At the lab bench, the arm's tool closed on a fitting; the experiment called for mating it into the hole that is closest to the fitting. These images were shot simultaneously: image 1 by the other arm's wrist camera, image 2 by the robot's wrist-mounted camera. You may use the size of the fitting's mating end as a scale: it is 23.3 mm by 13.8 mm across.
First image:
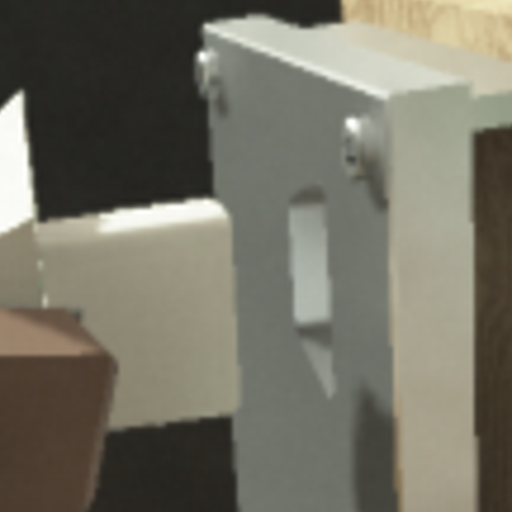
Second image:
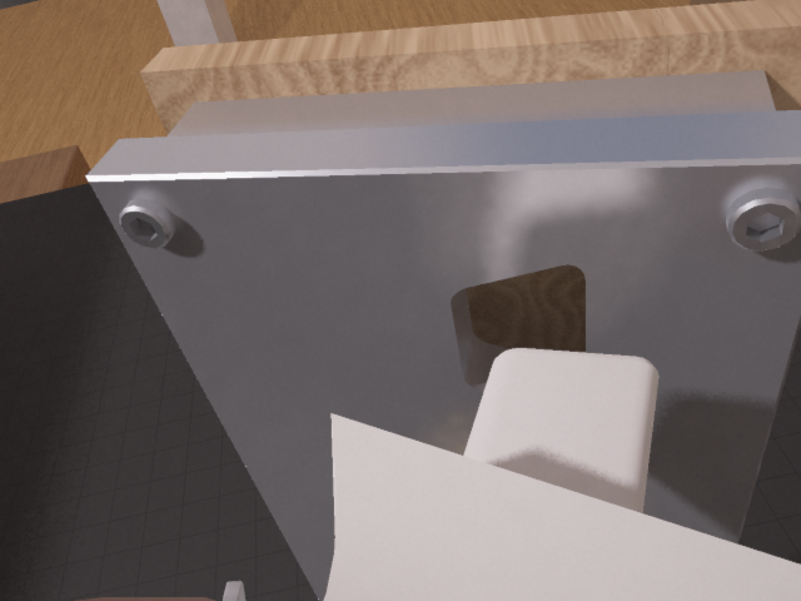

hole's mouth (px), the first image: (310, 280)
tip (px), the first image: (227, 291)
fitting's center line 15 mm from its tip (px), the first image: (86, 309)
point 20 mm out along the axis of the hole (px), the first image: (129, 309)
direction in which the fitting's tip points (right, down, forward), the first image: [0.99, -0.12, -0.07]
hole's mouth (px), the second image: (519, 344)
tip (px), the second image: (555, 412)
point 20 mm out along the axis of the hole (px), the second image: (498, 506)
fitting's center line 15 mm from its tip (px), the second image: (522, 553)
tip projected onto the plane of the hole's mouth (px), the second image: (561, 336)
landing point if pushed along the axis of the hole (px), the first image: (321, 276)
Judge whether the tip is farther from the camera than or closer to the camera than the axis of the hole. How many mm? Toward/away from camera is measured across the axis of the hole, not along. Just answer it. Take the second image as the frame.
closer, 2.0 mm
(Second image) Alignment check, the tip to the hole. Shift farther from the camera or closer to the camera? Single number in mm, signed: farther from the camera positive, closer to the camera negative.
2.0
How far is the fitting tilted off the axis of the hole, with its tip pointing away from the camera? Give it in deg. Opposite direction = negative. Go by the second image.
-1
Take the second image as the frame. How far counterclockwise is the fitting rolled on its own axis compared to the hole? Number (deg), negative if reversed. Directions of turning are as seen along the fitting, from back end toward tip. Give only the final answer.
-14
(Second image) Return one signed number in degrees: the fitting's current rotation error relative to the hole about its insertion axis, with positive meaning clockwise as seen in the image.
14
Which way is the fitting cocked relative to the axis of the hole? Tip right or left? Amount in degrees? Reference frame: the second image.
right, 7°
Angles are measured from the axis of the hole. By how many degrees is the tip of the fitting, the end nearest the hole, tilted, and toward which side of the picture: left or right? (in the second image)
7° to the right
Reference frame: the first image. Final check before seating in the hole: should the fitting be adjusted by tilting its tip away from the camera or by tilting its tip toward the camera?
It should be adjusted by tilting its tip 7° away from the camera.
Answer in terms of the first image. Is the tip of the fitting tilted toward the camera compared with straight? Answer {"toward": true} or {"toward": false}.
{"toward": true}
